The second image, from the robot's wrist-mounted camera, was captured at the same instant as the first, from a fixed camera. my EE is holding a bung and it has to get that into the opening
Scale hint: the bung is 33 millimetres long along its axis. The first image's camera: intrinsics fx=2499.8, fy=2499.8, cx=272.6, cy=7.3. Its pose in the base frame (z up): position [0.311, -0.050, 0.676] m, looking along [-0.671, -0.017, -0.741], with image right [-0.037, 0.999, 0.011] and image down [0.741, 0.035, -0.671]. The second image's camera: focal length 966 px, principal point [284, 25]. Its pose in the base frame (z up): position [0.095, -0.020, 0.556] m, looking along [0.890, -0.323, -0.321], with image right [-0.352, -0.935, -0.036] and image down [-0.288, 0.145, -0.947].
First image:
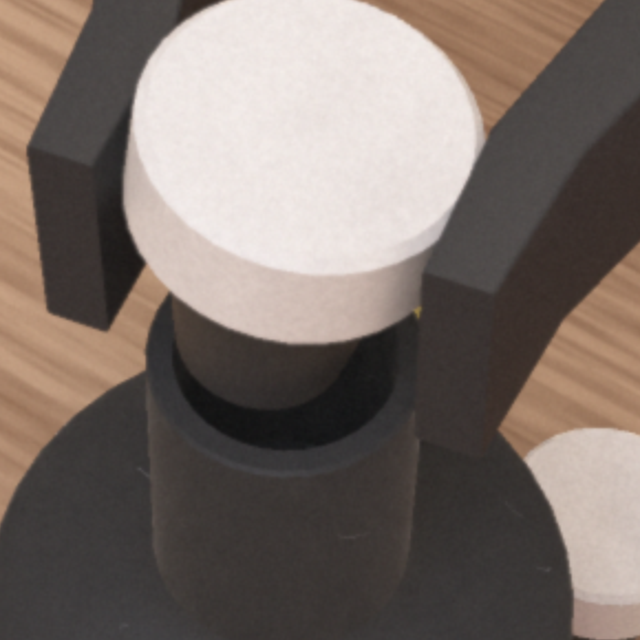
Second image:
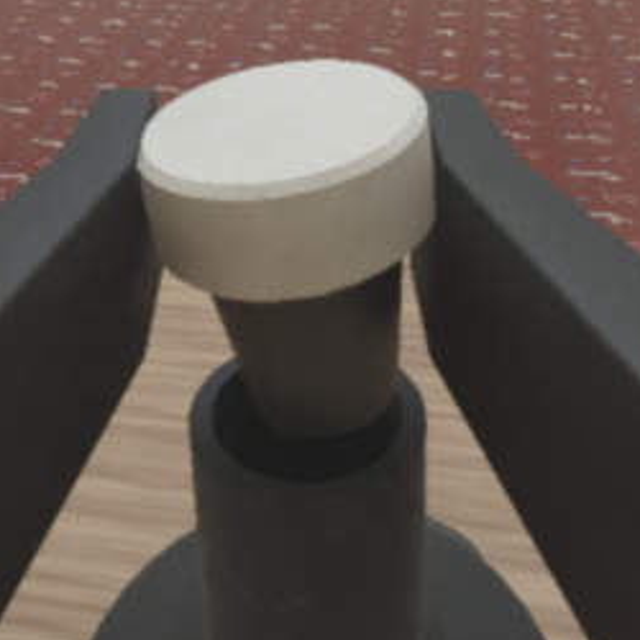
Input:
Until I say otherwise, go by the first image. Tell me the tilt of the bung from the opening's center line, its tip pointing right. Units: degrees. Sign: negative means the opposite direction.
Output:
-7
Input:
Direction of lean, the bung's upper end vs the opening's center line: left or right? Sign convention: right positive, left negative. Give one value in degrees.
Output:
7
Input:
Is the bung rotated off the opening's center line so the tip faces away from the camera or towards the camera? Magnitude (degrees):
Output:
Away, 2°
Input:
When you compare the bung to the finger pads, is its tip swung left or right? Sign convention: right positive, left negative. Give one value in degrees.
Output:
-9
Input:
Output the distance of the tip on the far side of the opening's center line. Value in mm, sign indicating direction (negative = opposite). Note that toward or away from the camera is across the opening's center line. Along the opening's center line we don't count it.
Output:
0.2
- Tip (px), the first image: [262, 333]
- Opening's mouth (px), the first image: [286, 352]
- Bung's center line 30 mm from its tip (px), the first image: [307, 140]
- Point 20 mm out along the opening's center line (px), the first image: [289, 222]
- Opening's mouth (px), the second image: [306, 409]
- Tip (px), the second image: [325, 383]
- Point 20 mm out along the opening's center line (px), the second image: [301, 252]
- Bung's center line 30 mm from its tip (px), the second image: [282, 141]
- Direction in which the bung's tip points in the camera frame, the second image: [0.16, 0.93, 0.33]
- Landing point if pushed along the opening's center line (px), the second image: [326, 404]
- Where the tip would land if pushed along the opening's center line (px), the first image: [262, 350]
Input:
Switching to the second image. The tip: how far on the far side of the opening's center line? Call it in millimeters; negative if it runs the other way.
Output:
0.7
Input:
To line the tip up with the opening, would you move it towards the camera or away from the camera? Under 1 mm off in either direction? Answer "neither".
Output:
neither
